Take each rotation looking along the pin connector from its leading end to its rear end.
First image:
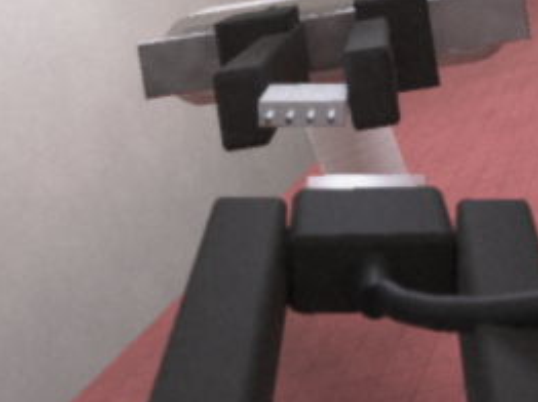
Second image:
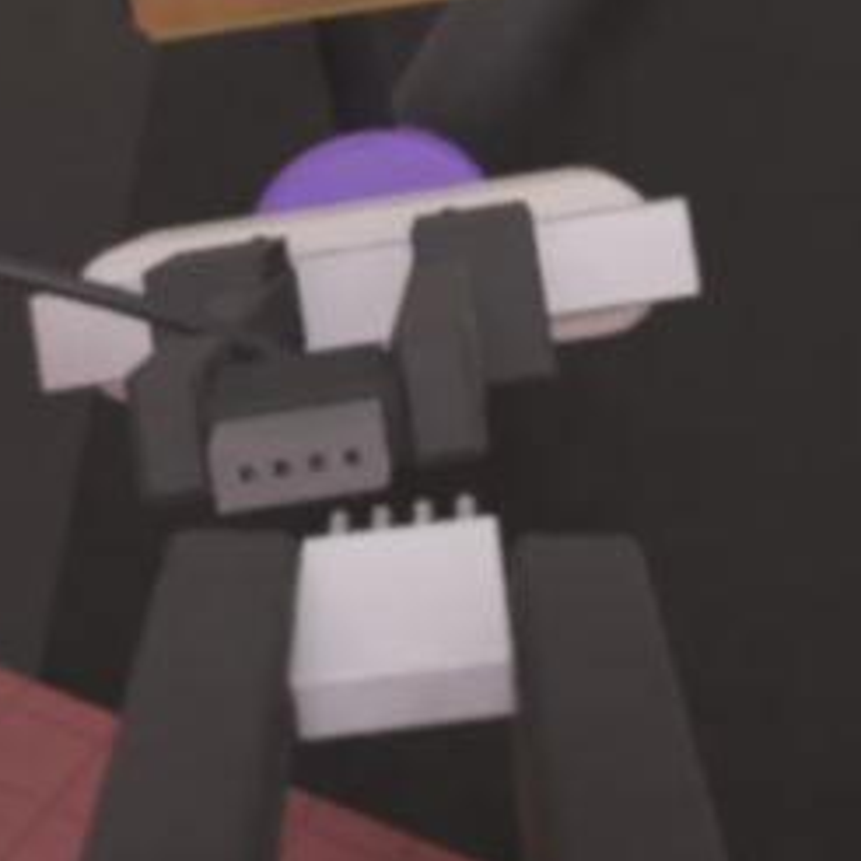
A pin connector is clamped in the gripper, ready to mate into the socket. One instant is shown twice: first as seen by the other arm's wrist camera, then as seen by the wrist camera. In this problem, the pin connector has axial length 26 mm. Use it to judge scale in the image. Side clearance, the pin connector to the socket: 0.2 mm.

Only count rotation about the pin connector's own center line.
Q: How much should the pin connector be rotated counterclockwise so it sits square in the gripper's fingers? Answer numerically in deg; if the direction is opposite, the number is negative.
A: 8
